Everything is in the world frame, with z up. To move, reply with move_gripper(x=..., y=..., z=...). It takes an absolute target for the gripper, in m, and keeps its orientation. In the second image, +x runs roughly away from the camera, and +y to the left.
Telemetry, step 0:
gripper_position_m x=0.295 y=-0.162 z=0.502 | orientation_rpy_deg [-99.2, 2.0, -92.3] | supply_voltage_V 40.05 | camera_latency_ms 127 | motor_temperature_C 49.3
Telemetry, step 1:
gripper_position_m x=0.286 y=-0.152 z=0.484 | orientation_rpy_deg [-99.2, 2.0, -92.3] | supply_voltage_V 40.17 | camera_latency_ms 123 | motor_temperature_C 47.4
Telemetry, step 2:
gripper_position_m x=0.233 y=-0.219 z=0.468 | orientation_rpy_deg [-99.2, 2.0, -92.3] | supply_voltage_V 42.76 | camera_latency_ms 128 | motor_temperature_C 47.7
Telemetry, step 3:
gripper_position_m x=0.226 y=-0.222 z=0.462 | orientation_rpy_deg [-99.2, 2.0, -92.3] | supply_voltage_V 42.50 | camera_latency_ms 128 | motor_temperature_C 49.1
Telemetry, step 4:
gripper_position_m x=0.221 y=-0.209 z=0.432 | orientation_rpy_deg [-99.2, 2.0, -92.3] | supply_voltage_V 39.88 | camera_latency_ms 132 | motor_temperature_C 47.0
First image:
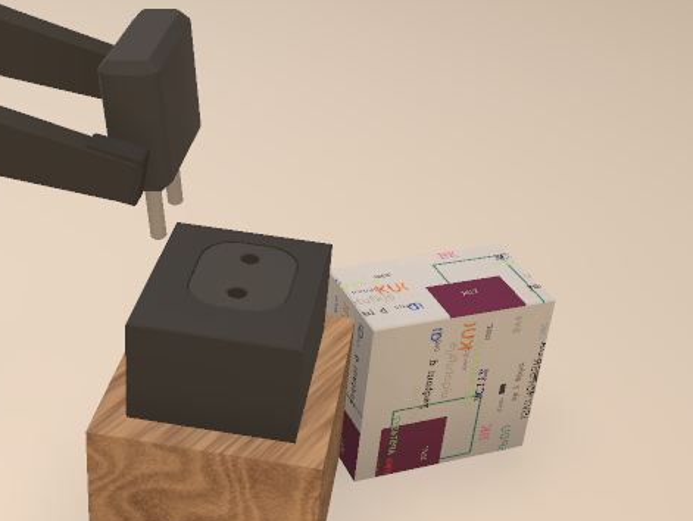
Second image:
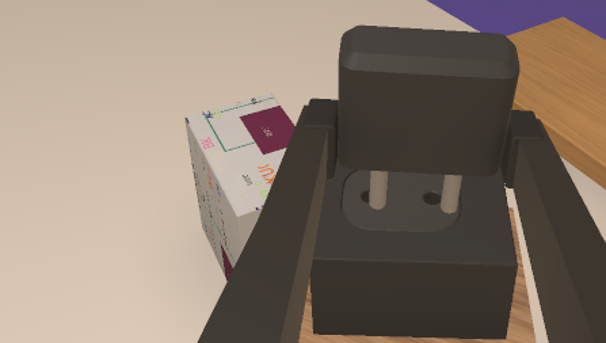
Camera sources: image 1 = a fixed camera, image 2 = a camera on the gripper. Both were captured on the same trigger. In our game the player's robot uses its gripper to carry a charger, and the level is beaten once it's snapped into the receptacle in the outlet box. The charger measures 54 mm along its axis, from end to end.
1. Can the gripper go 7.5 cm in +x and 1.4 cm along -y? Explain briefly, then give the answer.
Now at x=0.221 y=-0.209 z=0.432
Move by x=0.075 y=-0.014 z=0.000
x: 0.221 + 0.075 = 0.296
y: -0.209 - 0.014 = -0.223
z: 0.432 + 0.000 = 0.432
=> move_gripper(x=0.296, y=-0.223, z=0.432)

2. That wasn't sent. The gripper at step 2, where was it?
x=0.233 y=-0.219 z=0.468

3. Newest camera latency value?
132 ms

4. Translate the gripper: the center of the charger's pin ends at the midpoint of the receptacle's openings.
move_gripper(x=0.243, y=-0.207, z=0.416)
